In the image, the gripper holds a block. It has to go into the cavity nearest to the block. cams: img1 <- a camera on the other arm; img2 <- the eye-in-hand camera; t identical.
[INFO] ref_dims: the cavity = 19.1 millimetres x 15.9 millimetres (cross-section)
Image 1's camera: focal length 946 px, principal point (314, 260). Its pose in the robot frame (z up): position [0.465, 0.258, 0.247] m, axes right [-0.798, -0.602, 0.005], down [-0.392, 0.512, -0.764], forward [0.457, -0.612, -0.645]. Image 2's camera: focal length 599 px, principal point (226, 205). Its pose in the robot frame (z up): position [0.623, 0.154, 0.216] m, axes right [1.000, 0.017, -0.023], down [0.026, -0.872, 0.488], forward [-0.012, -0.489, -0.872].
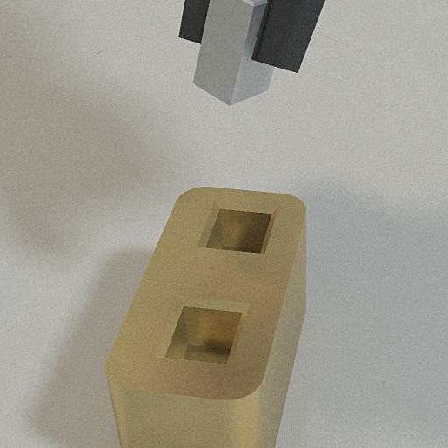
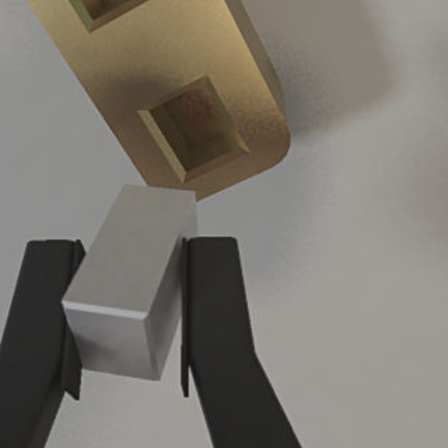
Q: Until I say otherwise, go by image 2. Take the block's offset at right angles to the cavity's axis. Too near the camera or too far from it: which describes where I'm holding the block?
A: Too near the camera.
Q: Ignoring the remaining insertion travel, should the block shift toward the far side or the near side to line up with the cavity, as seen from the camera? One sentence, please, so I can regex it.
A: It should shift toward the far side.
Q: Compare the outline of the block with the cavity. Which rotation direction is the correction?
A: Counterclockwise
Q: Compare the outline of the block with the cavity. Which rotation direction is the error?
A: Clockwise
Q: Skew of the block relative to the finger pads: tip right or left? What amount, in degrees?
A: right, 13°
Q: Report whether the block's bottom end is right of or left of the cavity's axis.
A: left
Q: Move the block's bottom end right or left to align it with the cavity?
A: right
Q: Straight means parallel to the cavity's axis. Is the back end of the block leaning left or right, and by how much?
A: Left, 7°
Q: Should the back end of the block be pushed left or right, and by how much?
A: Right, 7°
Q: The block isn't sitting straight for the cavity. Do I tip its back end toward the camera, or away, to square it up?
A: Toward
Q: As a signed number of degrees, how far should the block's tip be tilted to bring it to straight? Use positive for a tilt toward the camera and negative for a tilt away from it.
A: -13°
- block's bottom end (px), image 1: (230, 88)
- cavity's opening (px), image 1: (239, 225)
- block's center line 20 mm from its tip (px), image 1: (247, 17)
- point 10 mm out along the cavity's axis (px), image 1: (237, 198)
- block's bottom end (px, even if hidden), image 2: (164, 219)
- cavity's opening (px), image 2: (194, 131)
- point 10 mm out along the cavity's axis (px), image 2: (191, 148)
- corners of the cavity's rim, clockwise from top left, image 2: (147, 113), (203, 84), (240, 149), (185, 175)
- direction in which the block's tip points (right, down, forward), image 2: [0.20, -0.64, 0.75]
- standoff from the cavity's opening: 4.7 cm
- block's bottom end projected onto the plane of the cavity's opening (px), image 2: (186, 122)
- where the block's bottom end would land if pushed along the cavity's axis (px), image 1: (239, 232)
